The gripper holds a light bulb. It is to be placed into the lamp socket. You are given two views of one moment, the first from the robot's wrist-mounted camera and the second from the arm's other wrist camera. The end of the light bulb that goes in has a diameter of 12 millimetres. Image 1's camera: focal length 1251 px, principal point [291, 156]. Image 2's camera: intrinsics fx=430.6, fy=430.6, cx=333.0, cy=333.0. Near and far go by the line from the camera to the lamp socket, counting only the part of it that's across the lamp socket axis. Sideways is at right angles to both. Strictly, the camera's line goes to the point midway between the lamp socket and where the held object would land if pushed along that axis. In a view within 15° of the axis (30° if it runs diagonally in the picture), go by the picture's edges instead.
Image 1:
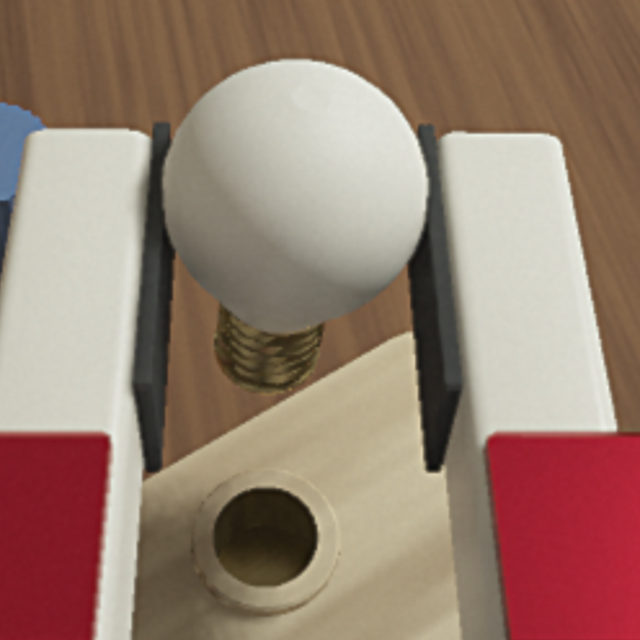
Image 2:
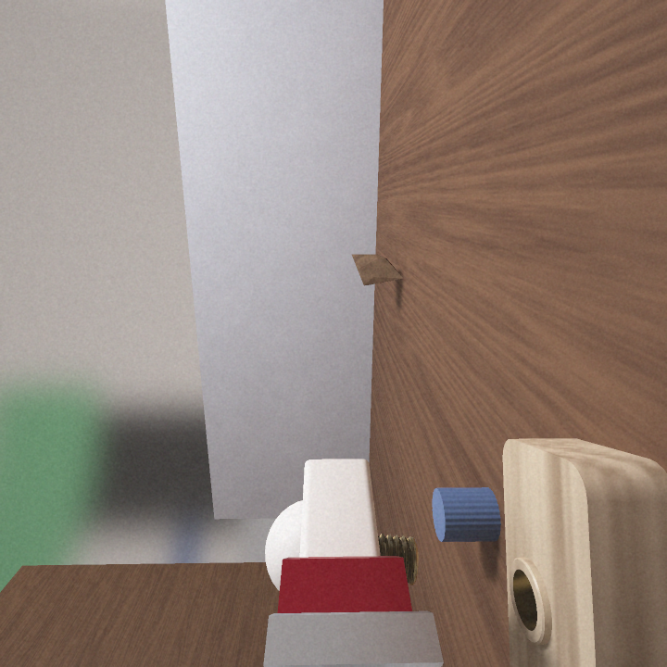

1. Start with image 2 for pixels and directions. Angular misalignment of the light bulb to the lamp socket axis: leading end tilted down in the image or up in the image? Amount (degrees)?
Down, 6°
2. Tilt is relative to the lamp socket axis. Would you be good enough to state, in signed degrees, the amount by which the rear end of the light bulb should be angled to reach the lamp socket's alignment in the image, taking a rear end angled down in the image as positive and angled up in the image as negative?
+6°
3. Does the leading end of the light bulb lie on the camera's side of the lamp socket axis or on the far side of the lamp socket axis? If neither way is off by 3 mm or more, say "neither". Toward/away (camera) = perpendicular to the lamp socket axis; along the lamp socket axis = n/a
Far side
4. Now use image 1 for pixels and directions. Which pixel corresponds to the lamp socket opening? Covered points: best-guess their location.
[265, 535]
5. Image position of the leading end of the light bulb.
[265, 352]
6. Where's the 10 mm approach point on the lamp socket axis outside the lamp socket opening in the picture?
[266, 500]
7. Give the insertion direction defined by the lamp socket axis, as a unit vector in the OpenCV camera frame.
[-0.02, 0.64, 0.76]
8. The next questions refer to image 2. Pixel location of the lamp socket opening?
[524, 599]
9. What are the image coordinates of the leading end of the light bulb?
[413, 561]
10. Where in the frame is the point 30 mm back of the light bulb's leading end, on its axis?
[302, 548]
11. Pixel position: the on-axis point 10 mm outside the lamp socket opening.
[484, 599]
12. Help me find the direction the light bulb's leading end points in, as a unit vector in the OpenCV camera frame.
[0.99, 0.12, 0.01]
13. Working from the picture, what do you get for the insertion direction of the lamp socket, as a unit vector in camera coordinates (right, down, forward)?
[1.00, 0.00, 0.02]
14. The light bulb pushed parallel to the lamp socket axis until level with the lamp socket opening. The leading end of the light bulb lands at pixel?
[508, 559]
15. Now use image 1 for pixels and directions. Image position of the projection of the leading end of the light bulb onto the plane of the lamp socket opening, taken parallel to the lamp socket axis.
[263, 456]
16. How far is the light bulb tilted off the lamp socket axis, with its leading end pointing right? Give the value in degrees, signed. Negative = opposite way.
-6
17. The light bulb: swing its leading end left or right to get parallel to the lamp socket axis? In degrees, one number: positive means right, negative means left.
6
